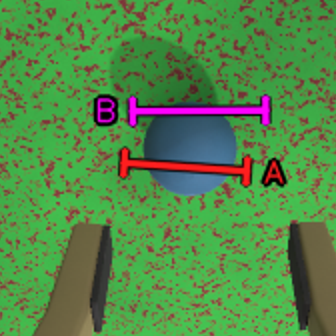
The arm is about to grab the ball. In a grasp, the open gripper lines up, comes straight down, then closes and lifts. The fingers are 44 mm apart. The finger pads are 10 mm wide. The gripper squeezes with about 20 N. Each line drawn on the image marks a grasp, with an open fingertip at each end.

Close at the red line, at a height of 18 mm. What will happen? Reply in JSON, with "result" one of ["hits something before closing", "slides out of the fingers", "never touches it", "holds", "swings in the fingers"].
{"result": "holds"}
